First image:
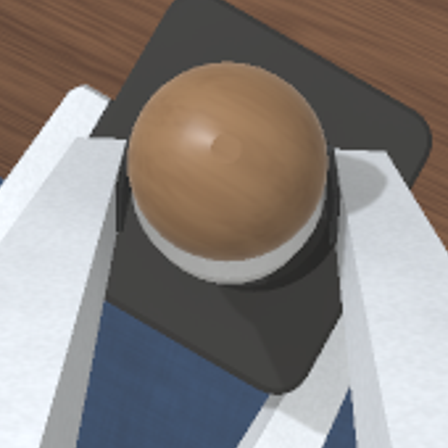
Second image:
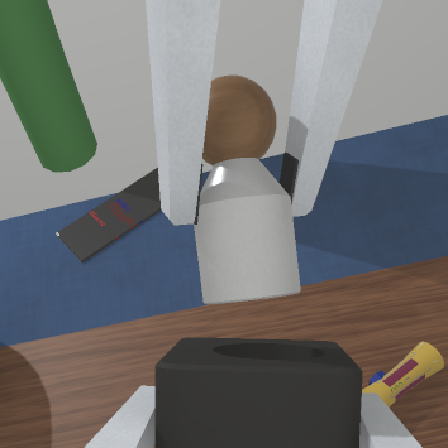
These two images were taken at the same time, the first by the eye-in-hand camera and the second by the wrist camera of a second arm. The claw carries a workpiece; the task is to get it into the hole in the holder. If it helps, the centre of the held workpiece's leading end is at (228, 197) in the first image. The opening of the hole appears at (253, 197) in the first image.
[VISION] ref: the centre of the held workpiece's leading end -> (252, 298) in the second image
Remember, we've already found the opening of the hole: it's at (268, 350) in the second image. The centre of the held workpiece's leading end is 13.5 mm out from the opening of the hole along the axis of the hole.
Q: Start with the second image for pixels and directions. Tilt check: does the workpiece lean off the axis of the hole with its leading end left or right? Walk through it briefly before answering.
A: Leading end at (252, 298)
50 mm back along its center line: (228, 94)
If it were straight, that would be at (257, 90)
The difference has a component of 29.2 px left
At about 4.16 px/mm, that's 29.2 / 4.16 = 7.0 mm
Its tail end leans asin(7.0 / 50) = 8° that way, so its leading end points right
Final answer: right
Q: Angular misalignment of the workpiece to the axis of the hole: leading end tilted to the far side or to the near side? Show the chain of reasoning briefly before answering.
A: If it were straight, the workpiece would be seen about 86° from end-on
It's seen about 88° from end-on
Its tail end leans 88 - 86 = 2° to the far side, so its leading end points to the near side
Final answer: near side
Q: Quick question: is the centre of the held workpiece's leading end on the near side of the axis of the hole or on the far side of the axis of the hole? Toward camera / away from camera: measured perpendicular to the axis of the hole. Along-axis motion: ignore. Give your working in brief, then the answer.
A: Leading end at (252, 298), hole at (268, 350)
Gap along the axis ≈ 13.5 mm
Pushed straight in, it lands at (250, 351)
Its miss has a component of 1.5 px to the near side
Scale that way ≈ 0.57 px/mm
Offset = 1.5 / 0.57 = 2.6 mm
Final answer: near side
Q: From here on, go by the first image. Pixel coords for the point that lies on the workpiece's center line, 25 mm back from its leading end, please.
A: (227, 178)
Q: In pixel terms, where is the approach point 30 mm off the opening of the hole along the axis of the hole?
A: (282, 197)
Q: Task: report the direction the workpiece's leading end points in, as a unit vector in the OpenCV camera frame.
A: [0.08, 0.18, 0.98]
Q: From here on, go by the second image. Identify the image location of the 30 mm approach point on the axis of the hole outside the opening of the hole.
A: (271, 232)
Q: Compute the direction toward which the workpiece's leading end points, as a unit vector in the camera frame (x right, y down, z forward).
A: [0.12, 0.99, 0.09]
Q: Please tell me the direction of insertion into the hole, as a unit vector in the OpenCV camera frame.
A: [-0.02, 0.99, 0.13]
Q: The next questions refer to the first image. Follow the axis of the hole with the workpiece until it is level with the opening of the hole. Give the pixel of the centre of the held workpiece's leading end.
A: (219, 197)
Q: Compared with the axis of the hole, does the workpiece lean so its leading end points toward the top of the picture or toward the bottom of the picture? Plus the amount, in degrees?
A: down, 5°
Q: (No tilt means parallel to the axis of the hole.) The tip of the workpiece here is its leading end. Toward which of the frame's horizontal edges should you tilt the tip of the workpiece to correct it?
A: Toward the top edge
